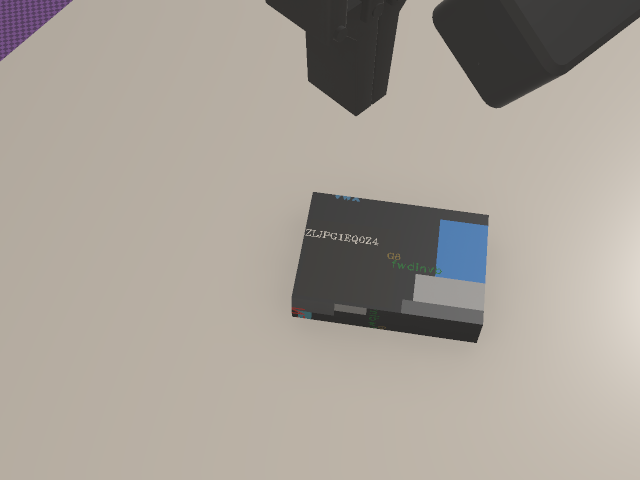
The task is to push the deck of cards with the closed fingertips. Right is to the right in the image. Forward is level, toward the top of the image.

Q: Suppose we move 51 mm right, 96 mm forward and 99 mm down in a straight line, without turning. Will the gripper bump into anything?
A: No
